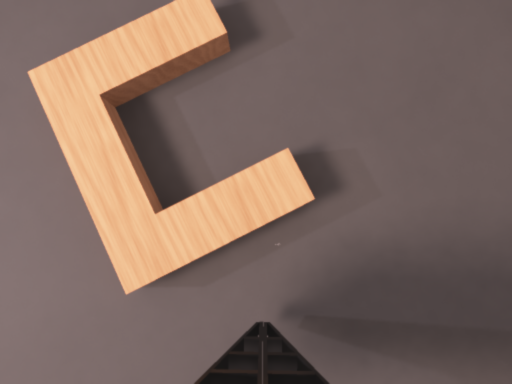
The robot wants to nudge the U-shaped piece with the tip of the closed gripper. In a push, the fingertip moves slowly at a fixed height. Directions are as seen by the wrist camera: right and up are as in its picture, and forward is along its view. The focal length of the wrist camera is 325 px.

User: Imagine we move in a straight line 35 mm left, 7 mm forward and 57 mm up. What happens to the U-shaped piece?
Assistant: It slides along with almost no turn.

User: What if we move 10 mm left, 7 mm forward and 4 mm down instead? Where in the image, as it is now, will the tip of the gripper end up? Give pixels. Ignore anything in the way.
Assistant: [244, 330]
